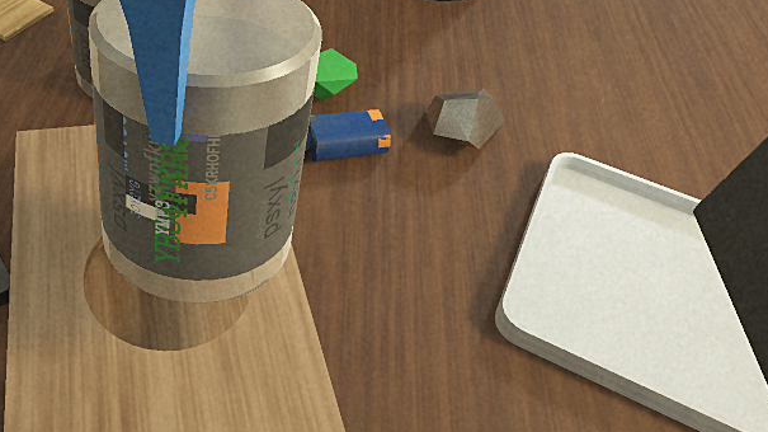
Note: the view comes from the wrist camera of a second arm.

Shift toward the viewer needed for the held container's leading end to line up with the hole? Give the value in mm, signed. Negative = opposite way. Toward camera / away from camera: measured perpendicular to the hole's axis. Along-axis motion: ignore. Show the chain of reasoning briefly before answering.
Lower end at (197, 234), hole at (169, 273)
Gap along the axis ≈ 33.0 mm
Pushed straight in, it lands at (195, 293)
Its miss has a component of 19.6 px toward the viewer
Scale that way ≈ 2.41 px/mm
Offset = 19.6 / 2.41 = 8.1 mm
=> -8.1
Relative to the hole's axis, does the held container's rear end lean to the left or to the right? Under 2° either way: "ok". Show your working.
Lower end at (197, 234)
50 mm back along its center line: (202, 103)
If it were straight, that would be at (200, 118)
The difference has a component of 2.6 px to the right
At about 3.7 px/mm, that's 2.6 / 3.7 = 0.7 mm
Its rear end leans asin(0.7 / 50) = 1° that way, so its lower end points to the left
=> ok
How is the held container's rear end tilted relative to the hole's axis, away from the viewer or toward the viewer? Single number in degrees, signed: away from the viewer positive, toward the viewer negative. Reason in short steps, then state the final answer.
If it were straight, the held container would be seen about 38° from end-on
It's seen about 45° from end-on
Its rear end leans 45 - 38 = 7° away from the viewer, so its lower end points toward the viewer
=> 7
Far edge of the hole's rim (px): (170, 208)
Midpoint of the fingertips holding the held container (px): (206, 58)
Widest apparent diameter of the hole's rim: 170 px
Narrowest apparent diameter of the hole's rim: 142 px
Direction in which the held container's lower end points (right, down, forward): [-0.05, 0.79, 0.61]
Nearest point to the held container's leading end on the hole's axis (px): (168, 214)
